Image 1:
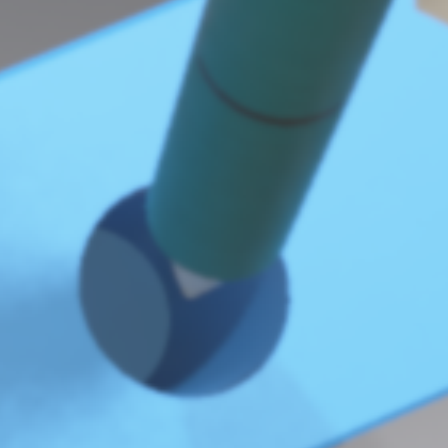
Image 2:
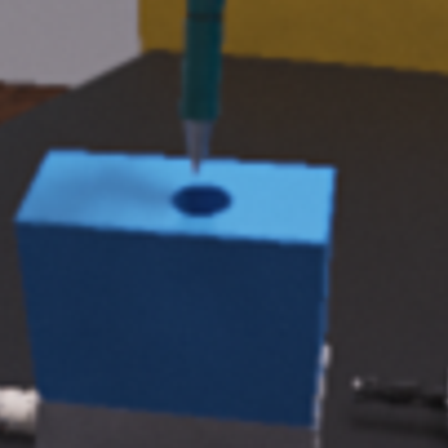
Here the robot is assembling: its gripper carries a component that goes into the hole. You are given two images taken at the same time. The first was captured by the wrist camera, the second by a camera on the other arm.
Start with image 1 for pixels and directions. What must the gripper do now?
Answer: Swing the component's back end 4 degrees to the right and 17 degrees toward the bottom of the picture, pivoting on its leading end. Then push it straight in.
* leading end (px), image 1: [189, 291]
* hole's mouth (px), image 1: [184, 287]
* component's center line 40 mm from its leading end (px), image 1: [273, 61]
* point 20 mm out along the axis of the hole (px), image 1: [249, 270]
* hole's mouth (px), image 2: [201, 200]
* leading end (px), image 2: [195, 175]
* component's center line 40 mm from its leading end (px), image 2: [204, 23]
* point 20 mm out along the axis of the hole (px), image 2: [200, 134]
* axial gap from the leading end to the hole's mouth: 7 mm
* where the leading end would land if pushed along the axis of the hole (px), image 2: [195, 200]
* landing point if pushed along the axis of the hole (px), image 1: [167, 296]
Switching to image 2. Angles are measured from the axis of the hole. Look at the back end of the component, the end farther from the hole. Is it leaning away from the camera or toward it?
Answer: Away
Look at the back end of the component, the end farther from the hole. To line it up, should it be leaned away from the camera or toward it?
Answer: Toward it
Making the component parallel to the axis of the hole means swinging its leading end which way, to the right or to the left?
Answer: right
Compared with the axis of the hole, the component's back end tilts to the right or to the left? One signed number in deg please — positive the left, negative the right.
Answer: -5
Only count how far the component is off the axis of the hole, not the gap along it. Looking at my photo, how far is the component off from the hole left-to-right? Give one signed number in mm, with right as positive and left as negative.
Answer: -2 mm
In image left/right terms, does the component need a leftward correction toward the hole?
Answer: No
